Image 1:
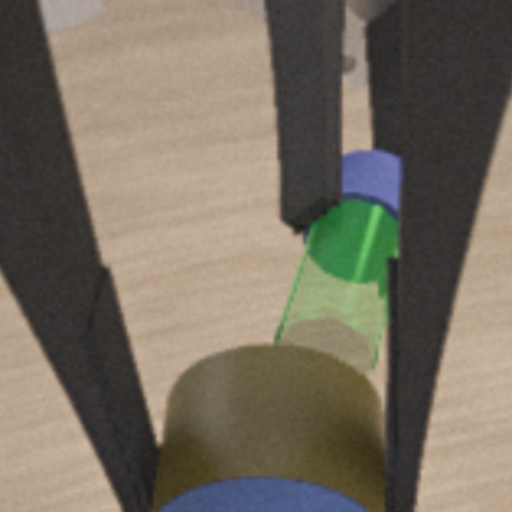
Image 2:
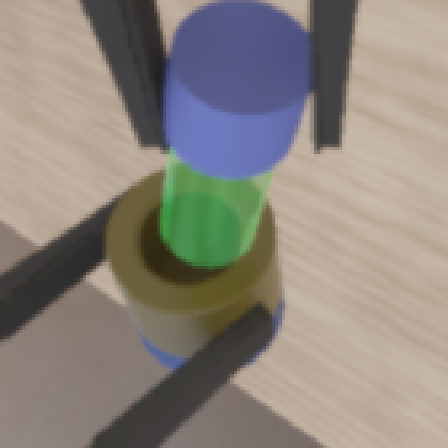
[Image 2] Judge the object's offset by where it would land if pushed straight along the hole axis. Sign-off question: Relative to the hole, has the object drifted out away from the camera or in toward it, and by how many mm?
In toward the camera, 5.2 mm

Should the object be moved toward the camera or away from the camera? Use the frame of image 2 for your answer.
away from the camera

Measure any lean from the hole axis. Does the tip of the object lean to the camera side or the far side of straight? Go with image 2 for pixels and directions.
It leans to the far side, by 3°.

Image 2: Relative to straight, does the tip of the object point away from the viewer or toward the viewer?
away

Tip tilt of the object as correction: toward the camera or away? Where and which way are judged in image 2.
As correction, the tip should be tilted 3° toward the camera.

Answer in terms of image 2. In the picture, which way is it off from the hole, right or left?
right

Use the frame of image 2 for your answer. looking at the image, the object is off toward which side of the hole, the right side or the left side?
the right side

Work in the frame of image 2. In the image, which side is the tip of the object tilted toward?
Left

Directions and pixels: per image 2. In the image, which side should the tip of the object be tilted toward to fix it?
Right
